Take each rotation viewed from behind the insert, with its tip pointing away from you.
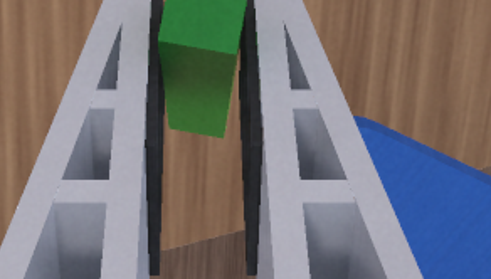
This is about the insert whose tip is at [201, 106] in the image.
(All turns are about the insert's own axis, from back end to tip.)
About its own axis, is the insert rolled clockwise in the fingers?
yes
